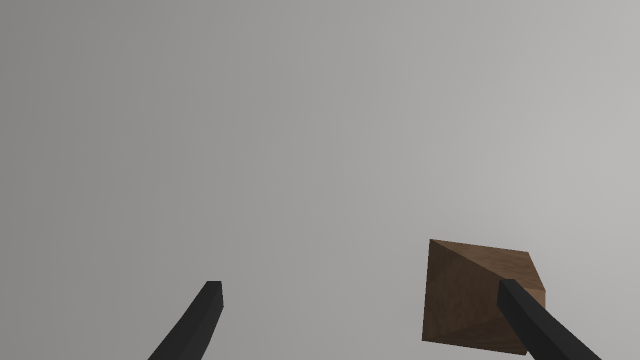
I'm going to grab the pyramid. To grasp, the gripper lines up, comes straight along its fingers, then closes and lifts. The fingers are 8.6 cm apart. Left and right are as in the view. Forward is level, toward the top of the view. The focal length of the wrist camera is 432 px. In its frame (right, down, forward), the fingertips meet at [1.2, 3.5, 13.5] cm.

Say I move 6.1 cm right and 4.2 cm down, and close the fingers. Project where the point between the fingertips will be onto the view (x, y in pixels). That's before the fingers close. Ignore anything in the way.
[503, 290]

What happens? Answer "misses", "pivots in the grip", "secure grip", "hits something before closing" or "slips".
secure grip
